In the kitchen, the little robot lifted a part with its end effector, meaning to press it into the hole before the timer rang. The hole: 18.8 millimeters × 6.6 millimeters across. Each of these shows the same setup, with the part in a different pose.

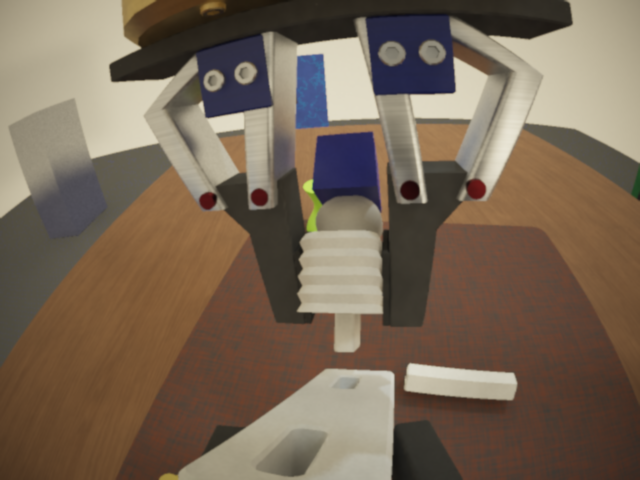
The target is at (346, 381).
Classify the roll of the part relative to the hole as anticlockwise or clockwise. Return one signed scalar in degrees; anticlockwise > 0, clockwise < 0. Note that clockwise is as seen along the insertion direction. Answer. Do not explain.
0
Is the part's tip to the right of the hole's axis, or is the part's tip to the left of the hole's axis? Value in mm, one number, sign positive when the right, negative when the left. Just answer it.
0.0
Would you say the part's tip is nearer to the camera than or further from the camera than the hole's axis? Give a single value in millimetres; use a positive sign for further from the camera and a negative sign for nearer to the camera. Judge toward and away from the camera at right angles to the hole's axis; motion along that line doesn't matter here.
0.2
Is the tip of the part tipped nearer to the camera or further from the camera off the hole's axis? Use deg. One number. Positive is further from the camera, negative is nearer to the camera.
0
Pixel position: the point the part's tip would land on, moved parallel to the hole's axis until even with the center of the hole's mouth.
(346, 381)

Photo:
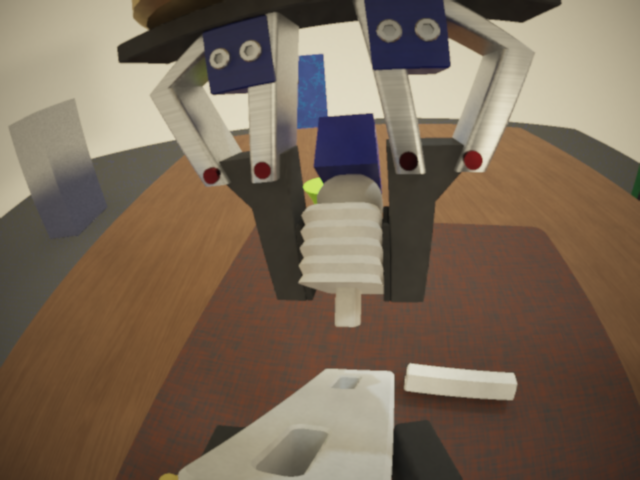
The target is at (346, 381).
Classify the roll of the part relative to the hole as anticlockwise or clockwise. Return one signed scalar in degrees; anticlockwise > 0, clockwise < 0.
0
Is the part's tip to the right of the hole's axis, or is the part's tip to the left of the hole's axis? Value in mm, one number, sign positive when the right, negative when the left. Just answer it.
0.0
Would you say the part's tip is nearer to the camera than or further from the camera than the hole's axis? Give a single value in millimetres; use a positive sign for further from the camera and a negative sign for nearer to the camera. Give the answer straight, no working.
0.0
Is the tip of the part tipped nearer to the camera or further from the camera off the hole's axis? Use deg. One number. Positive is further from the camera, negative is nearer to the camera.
0
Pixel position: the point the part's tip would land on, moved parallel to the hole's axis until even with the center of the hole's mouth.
(346, 381)

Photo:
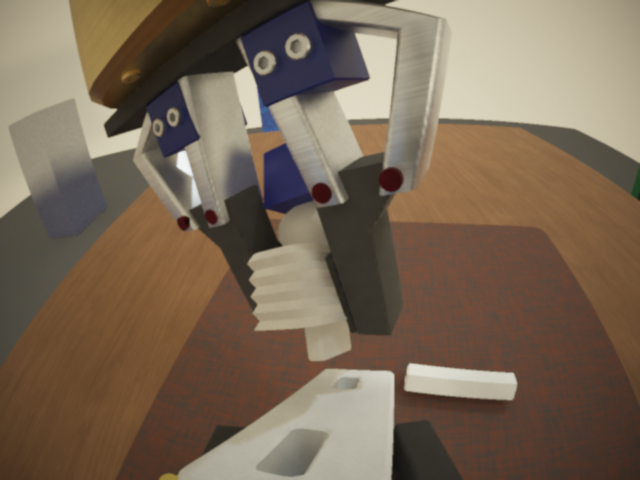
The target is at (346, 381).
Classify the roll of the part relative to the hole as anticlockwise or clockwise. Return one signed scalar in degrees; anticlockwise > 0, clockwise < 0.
-20
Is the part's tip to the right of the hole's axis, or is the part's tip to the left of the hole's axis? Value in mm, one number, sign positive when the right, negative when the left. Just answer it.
-4.8
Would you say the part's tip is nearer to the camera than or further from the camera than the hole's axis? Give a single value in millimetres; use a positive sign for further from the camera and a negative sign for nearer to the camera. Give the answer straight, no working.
0.1
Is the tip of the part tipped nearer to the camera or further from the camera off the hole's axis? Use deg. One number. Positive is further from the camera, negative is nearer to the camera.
2
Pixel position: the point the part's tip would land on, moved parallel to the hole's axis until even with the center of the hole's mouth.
(330, 380)

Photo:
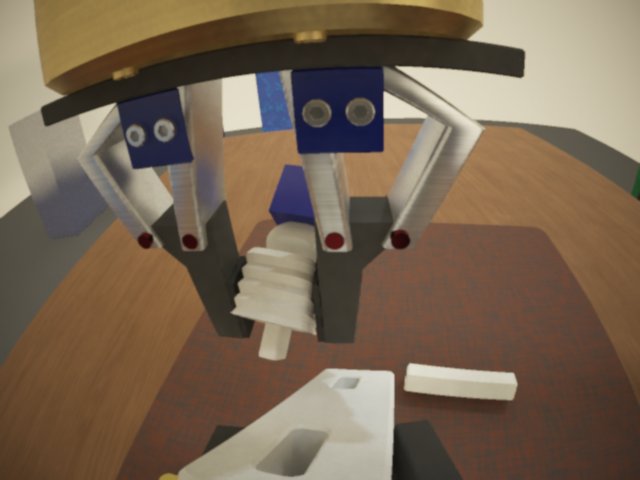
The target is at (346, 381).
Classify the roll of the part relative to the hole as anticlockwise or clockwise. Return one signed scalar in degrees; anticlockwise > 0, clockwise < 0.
7
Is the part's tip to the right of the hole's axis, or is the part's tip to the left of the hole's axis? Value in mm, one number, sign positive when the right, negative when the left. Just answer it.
-23.4
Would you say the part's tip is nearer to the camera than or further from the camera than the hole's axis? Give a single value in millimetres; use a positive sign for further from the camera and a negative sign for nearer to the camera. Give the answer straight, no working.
10.0
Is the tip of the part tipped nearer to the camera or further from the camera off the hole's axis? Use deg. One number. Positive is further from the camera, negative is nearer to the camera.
-5
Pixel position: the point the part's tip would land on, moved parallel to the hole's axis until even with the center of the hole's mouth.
(272, 372)

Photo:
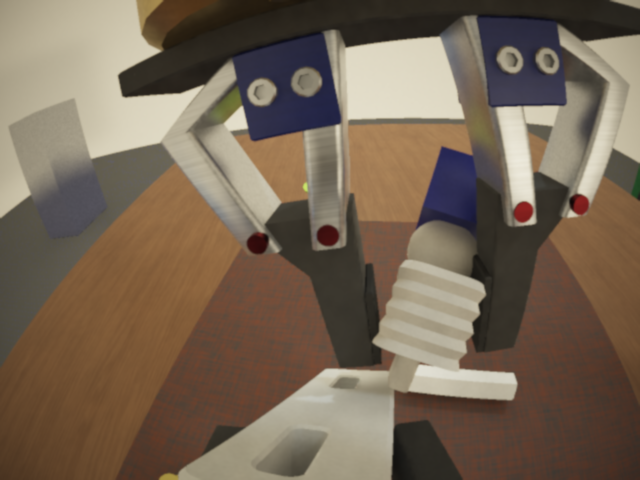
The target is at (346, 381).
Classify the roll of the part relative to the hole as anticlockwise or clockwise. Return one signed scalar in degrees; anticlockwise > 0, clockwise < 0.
1
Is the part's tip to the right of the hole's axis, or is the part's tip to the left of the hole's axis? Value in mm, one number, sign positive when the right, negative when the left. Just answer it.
14.6
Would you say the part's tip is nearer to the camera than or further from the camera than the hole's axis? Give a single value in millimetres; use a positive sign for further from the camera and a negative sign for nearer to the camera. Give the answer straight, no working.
-6.5
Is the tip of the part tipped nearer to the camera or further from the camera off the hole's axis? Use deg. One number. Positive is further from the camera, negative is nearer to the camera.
2
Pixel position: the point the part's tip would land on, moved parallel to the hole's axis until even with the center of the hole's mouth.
(396, 387)

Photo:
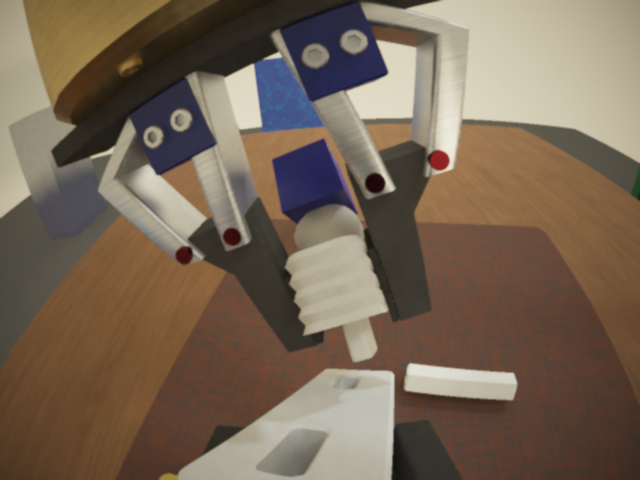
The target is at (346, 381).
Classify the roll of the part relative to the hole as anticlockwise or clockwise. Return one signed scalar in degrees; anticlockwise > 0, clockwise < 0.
-2
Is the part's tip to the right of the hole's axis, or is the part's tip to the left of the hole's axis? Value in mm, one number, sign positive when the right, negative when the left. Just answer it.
5.6
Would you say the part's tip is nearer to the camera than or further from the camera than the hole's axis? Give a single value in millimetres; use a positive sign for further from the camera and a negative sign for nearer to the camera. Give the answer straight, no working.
-1.6
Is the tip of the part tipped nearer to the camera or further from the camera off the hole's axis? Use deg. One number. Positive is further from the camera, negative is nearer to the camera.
-1
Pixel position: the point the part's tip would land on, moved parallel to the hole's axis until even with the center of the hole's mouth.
(365, 382)

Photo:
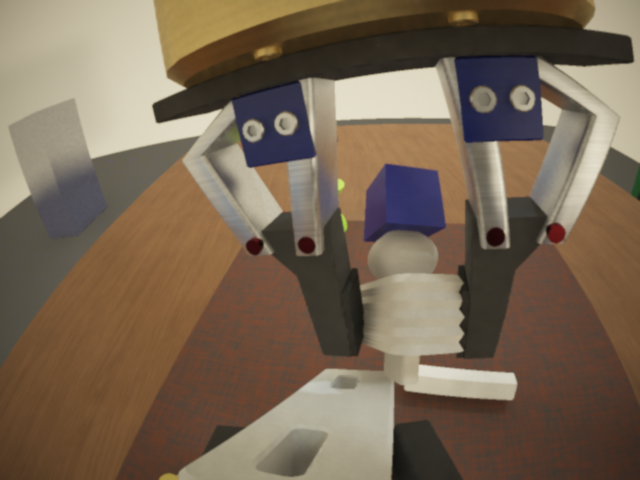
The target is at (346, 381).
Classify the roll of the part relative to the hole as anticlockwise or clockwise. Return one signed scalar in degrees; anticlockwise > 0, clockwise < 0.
20
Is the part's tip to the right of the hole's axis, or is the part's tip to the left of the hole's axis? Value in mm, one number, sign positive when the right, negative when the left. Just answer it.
16.3
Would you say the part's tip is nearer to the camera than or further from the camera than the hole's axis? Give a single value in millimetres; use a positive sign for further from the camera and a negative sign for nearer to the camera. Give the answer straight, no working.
4.2
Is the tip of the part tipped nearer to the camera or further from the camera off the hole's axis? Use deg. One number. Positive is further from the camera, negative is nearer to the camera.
0
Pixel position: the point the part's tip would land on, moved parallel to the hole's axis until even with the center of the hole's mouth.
(399, 379)

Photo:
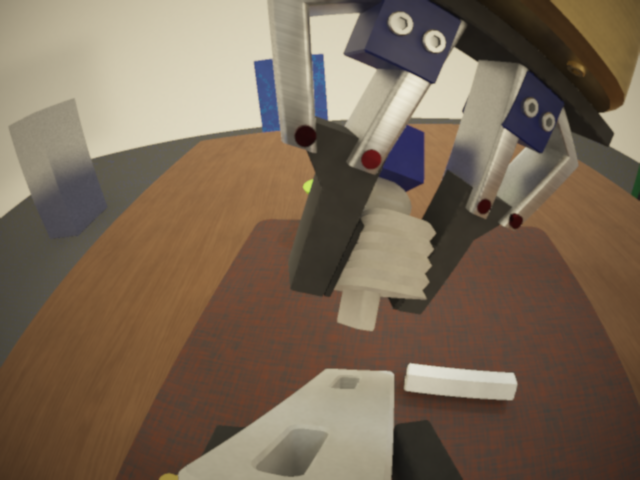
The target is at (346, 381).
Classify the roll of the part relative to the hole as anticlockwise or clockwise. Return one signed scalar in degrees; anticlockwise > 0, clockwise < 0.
31
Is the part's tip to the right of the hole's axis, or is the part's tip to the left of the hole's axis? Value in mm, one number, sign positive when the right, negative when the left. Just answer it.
1.7
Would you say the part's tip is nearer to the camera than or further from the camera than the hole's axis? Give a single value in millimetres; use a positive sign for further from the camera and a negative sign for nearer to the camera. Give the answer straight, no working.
1.0
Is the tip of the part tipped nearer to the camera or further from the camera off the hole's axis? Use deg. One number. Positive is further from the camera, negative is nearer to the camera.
1
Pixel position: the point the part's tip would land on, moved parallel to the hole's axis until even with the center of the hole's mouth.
(352, 380)
